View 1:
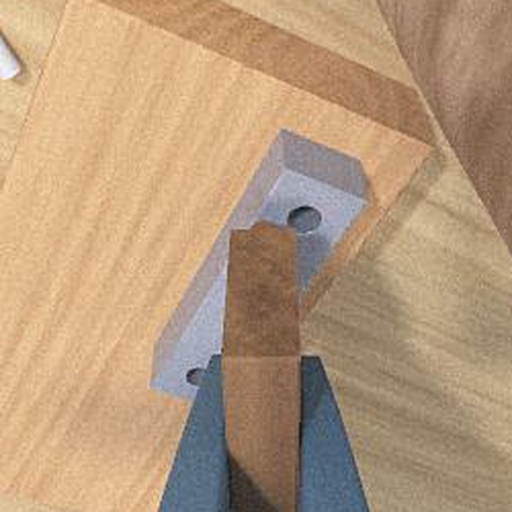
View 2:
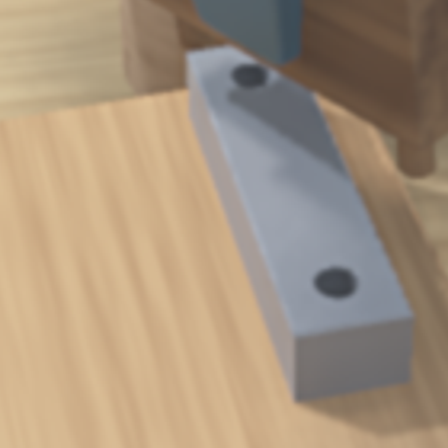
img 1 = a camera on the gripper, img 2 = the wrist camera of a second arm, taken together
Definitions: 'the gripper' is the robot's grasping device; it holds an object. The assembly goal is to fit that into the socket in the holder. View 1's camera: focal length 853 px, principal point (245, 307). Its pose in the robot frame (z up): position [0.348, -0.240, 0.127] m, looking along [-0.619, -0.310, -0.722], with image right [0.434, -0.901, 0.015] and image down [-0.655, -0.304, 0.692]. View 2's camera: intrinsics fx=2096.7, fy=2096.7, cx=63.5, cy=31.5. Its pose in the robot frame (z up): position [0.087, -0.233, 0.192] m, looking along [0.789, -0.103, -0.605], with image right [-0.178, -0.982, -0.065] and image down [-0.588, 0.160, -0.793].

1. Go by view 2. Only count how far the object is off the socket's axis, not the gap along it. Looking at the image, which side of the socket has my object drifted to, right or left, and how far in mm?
Right, 1.1 mm
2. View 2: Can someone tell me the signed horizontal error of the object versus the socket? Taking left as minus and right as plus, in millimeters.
+1.1 mm
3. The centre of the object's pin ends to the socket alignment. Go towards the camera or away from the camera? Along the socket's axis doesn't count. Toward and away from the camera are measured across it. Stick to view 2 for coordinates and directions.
Towards
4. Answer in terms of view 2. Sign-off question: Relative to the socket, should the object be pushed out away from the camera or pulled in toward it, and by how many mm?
In toward the camera, 2.6 mm
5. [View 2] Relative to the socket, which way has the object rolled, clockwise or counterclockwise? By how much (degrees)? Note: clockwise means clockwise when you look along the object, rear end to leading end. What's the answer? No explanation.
Counterclockwise, 27°
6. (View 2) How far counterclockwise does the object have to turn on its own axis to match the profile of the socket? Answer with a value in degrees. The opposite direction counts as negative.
-27
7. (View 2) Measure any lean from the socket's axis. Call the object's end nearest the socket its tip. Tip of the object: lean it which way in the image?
Left
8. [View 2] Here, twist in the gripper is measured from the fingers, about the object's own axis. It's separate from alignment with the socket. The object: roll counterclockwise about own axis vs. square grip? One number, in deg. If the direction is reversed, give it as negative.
1
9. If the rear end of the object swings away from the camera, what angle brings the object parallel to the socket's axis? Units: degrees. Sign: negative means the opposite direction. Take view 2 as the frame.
-3
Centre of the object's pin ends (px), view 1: (265, 336)
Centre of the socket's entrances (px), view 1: (247, 305)
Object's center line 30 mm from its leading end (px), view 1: (264, 493)
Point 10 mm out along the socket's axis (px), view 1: (248, 352)
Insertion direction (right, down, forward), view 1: [-0.02, -0.69, 0.72]
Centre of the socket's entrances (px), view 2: (291, 172)
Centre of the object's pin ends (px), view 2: (301, 104)
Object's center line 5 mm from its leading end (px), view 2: (296, 69)
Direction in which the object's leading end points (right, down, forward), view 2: [0.16, 0.82, 0.55]
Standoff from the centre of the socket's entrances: 8.0 mm
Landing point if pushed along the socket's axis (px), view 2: (300, 157)
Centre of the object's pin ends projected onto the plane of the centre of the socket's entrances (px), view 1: (264, 299)
